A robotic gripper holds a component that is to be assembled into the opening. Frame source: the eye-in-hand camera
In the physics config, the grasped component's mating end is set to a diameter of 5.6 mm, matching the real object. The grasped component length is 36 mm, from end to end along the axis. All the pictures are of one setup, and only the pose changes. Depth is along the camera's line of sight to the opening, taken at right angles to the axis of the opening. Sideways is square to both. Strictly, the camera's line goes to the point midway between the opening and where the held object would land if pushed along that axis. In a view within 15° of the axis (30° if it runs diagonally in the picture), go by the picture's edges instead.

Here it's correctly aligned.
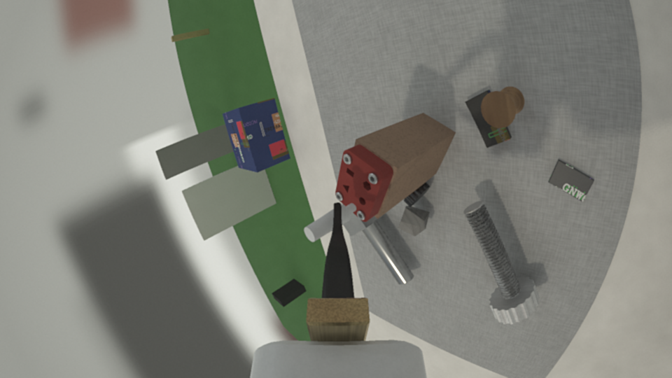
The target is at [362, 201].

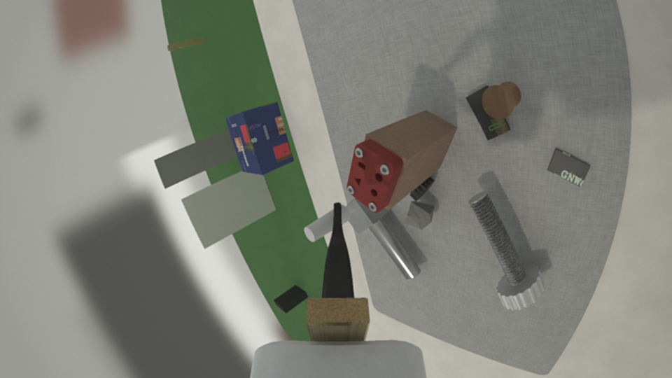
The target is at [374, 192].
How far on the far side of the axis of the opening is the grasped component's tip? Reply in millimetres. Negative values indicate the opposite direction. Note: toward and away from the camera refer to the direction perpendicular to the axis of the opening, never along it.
0.1
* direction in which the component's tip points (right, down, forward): [0.72, -0.40, 0.56]
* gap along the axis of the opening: 21.7 mm

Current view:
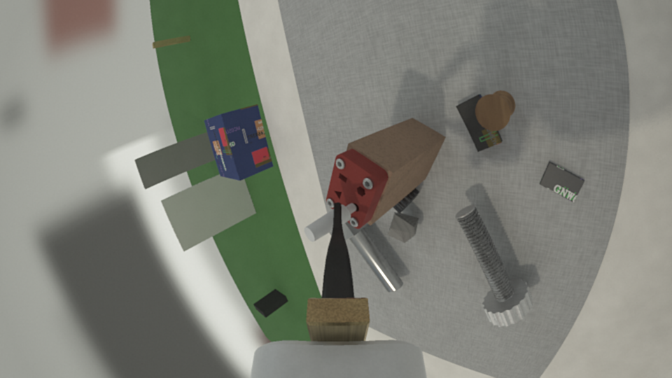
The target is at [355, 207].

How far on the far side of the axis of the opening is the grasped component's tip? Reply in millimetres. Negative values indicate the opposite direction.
1.2
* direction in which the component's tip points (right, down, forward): [0.72, -0.40, 0.56]
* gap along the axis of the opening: 0.4 mm

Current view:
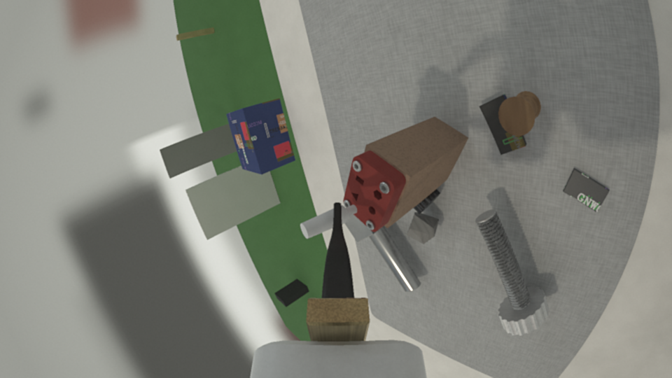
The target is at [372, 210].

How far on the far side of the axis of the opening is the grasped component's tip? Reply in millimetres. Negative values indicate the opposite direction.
6.7
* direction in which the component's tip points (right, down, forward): [0.84, -0.33, 0.44]
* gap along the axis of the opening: 5.8 mm

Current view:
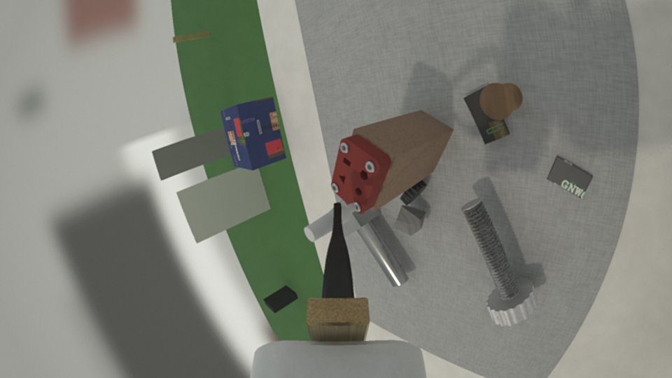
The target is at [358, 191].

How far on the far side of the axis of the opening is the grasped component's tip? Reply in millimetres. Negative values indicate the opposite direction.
4.0
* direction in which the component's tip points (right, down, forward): [0.72, -0.40, 0.56]
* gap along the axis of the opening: 6.7 mm
